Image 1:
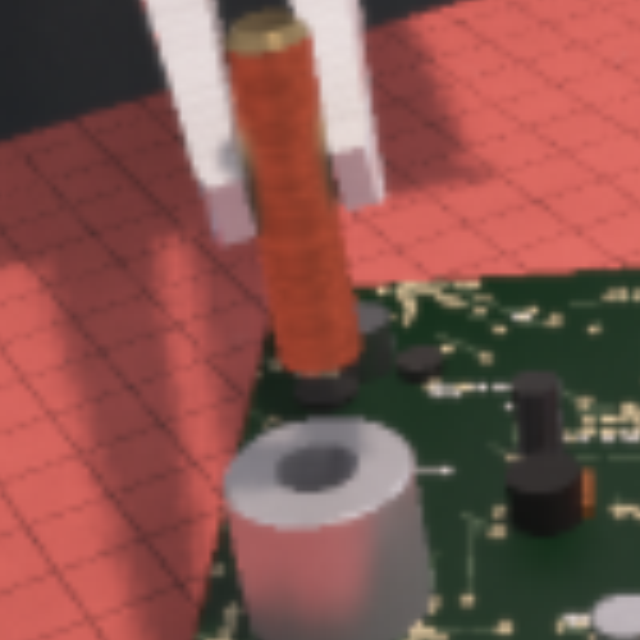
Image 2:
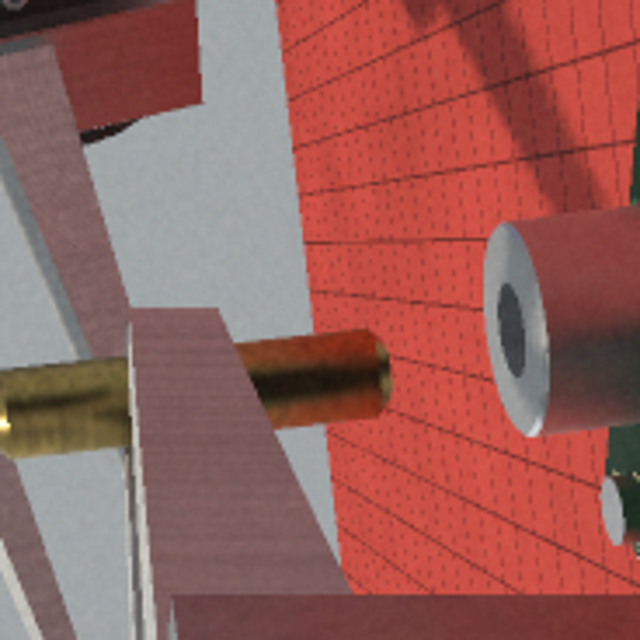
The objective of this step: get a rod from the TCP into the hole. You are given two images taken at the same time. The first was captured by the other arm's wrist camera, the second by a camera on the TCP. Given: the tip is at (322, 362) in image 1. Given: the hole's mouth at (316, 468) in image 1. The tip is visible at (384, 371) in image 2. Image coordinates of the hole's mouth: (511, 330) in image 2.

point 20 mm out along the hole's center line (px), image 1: (285, 286)
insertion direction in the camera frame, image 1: [0.03, 0.86, 0.50]
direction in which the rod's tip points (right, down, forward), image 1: [0.04, 0.86, 0.50]
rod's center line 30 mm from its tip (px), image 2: (43, 410)
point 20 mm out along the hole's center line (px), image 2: (284, 359)
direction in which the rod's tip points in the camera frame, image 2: [0.99, -0.11, 0.02]
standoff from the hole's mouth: 11.3 mm
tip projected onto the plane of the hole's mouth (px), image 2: (512, 355)
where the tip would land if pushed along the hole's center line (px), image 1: (339, 463)
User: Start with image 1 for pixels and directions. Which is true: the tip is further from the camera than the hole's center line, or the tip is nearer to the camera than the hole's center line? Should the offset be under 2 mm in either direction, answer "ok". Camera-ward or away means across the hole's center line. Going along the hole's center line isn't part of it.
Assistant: ok
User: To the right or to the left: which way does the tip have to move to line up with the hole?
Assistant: left
